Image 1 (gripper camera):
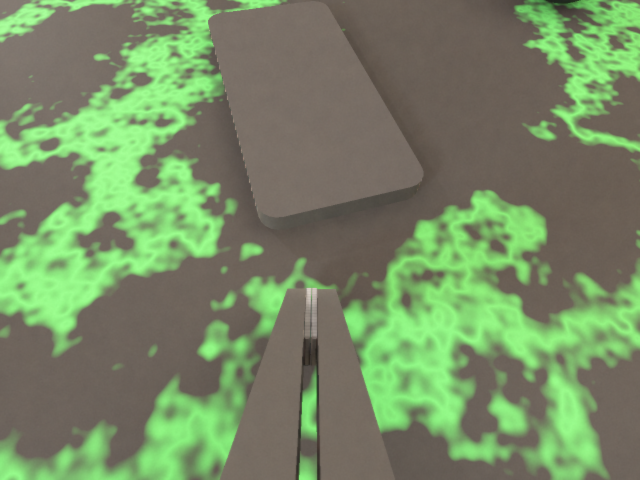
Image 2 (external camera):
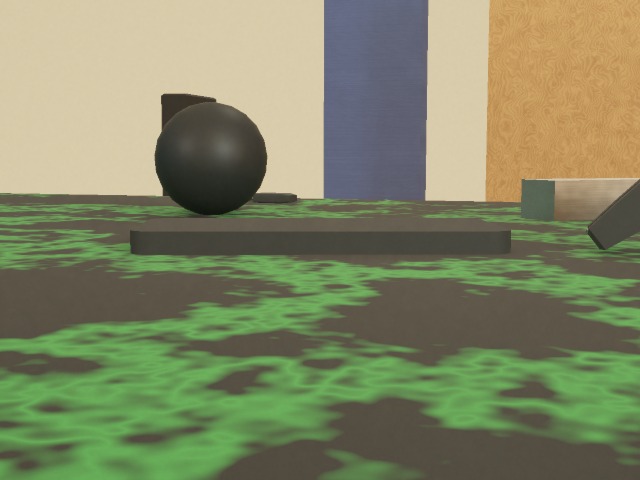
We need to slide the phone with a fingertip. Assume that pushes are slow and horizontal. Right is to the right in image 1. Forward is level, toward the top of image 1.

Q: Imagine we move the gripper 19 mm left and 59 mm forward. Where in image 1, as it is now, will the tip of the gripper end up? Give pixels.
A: (267, 167)

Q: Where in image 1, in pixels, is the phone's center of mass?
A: (299, 92)

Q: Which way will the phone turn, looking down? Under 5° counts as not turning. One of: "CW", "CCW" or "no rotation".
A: CW
